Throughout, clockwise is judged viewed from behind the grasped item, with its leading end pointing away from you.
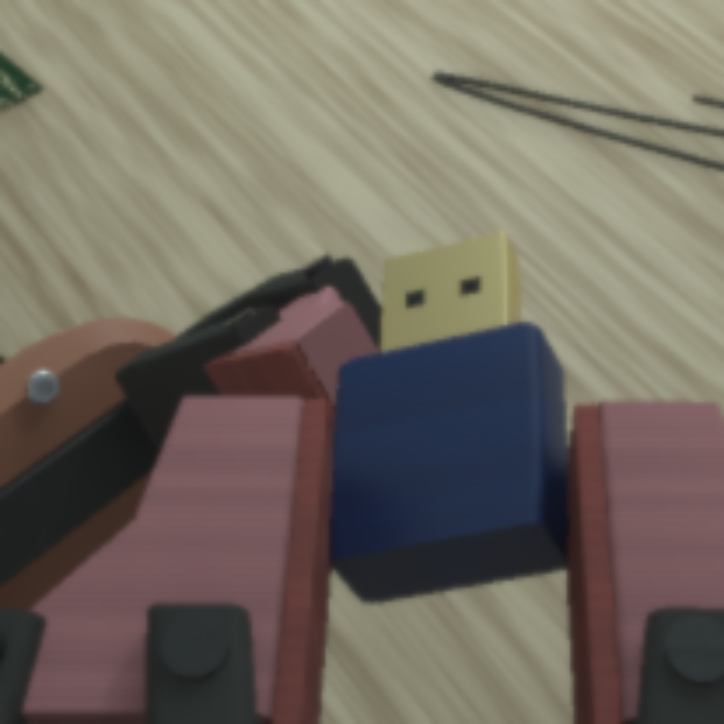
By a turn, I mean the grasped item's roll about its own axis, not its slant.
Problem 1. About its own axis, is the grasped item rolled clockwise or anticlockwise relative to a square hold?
Anticlockwise

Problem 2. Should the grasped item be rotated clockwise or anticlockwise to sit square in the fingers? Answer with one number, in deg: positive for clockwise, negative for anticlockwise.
20.8
